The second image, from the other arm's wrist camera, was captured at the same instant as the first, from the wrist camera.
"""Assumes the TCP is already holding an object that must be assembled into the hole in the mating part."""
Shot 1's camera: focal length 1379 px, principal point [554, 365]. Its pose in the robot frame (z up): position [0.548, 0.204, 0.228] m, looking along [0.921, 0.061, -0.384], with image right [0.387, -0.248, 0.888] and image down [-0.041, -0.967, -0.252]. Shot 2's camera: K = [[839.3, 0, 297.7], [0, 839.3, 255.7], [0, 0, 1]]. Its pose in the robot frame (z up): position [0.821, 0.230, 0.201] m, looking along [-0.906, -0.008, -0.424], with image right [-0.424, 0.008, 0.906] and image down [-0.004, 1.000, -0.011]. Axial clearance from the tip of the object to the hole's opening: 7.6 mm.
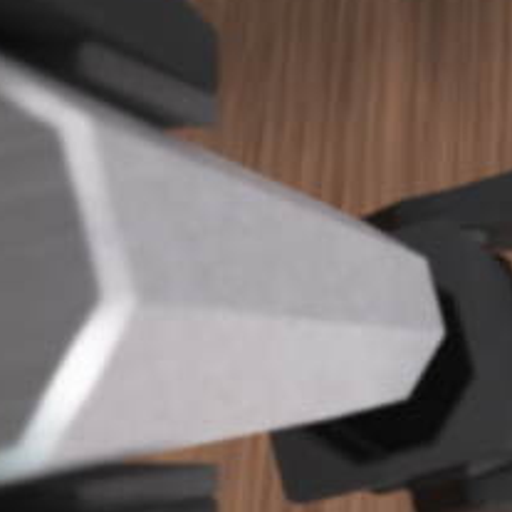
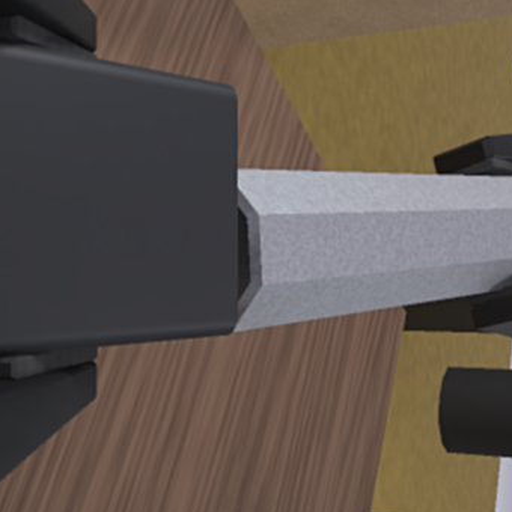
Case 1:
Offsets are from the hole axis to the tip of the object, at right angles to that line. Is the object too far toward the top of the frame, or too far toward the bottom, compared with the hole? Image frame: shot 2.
Too far toward the bottom

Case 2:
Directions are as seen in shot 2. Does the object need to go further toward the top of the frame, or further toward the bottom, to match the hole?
Further toward the top

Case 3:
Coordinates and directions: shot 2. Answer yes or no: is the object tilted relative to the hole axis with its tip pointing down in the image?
yes

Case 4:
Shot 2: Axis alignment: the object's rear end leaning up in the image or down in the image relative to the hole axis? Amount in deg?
up, 3°
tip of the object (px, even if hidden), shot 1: [349, 319]
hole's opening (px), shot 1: [371, 361]
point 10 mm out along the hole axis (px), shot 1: [354, 358]
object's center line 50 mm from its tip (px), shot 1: [241, 306]
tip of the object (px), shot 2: [199, 251]
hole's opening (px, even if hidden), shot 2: [159, 213]
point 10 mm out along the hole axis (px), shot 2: [211, 216]
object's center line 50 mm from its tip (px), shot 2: [397, 239]
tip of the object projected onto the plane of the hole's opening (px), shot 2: [159, 251]
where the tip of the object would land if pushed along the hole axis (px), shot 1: [362, 323]
